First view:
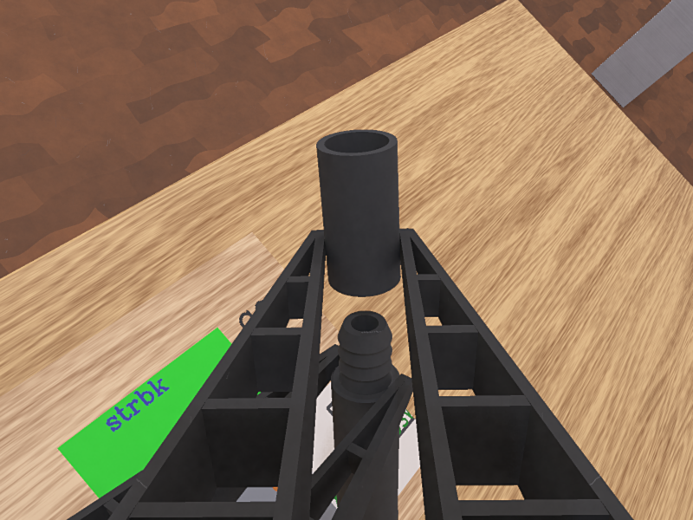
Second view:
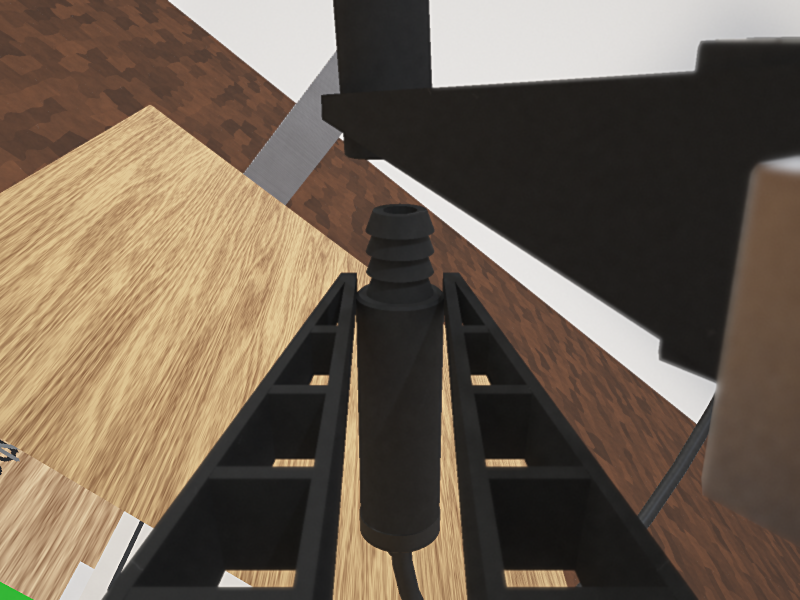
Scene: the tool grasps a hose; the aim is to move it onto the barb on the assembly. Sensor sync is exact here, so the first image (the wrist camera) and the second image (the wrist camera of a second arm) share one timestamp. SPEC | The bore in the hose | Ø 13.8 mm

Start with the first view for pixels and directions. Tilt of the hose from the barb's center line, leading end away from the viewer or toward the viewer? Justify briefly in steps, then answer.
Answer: Leading end at [364, 278]
30 mm back along its center line: [357, 157]
If it were straight, that would be at [362, 159]
The difference has a component of 2.1 px away from the viewer
At about 1.78 px/mm, that's 2.1 / 1.78 = 1.2 mm
Its tail end leans asin(1.2 / 30) = 2° that way, so its leading end points toward the viewer
Answer: toward
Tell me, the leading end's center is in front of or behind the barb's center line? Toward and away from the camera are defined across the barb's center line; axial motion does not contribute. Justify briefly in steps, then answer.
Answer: The first view: leading end at [364, 278], barb at [364, 323]
The second view: leading end at [389, 152], barb at [399, 209]
Let g be the gap along the axis, d the offset away from the first view's camera, and s the offset to the right in the first view
s ≈ 0.1 mm
In the first view it looks 10.5 mm out along the axis: 0.8 g + 0.6 d = 10.5
In the second view it looks -2.0 mm across the axis (right is positive): -0.58 d + 0.81 s = -2.0
Solving: g = 10.4 mm, d = 3.6 mm
Answer: behind
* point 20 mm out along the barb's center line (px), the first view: [363, 251]
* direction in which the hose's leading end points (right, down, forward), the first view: [0.06, 0.88, 0.48]
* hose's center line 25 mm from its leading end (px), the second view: [381, 12]
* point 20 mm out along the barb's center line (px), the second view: [399, 102]
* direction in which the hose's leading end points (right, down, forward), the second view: [0.05, 0.94, 0.34]
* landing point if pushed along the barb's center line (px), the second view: [389, 206]
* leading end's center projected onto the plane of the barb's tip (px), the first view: [364, 314]
